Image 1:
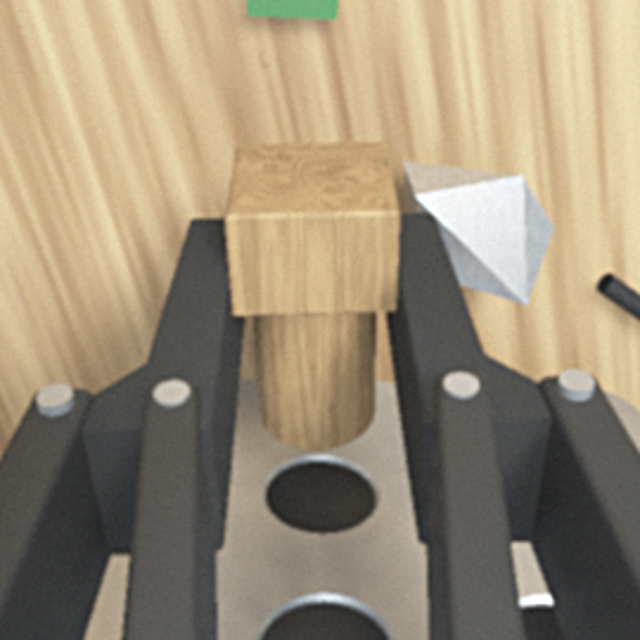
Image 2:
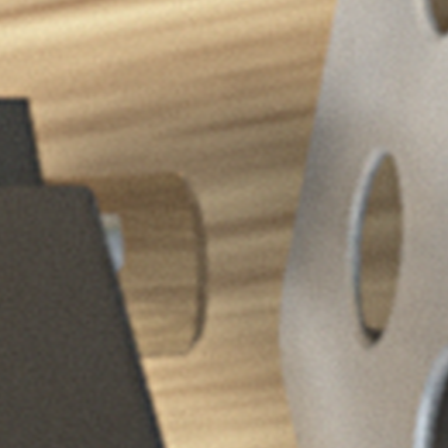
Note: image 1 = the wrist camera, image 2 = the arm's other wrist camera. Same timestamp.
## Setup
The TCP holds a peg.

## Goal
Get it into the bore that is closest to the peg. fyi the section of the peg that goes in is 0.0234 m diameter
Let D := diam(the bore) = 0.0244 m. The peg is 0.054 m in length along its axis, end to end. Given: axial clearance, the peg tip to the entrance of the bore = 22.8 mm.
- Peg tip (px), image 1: [317, 415]
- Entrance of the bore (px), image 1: [320, 492]
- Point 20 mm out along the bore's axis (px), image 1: [325, 417]
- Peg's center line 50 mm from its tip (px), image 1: [312, 197]
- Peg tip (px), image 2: [192, 263]
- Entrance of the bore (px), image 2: [372, 247]
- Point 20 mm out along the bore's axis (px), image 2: [214, 238]
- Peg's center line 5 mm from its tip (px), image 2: [153, 265]
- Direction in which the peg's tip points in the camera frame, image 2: [1.00, -0.05, 0.00]
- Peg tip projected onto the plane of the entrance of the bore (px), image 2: [375, 274]
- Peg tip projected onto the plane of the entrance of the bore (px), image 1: [313, 502]
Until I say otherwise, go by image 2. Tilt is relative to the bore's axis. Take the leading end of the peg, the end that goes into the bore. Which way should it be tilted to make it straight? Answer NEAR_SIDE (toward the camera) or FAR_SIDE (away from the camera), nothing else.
NEAR_SIDE
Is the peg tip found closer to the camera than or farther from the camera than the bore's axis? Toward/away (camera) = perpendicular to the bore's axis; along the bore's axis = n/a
Closer
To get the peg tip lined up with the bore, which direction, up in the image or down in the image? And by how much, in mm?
Up, 3.3 mm
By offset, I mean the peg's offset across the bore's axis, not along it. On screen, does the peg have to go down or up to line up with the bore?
Up
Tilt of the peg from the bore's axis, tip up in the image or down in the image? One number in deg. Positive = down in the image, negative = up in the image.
-6.2
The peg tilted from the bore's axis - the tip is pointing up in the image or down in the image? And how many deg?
Up, 6.2°
